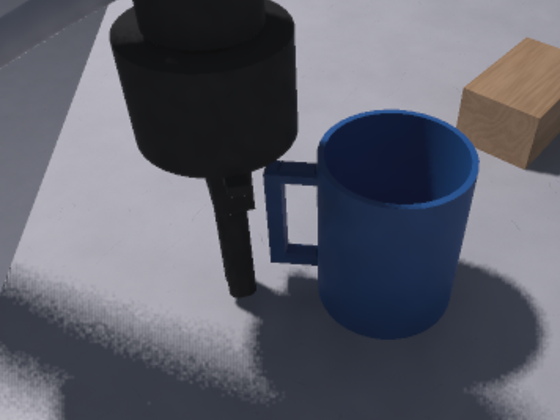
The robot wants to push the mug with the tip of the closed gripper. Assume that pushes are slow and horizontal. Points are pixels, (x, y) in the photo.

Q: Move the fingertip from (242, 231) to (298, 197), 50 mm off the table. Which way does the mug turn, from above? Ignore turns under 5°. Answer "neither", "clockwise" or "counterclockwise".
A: clockwise
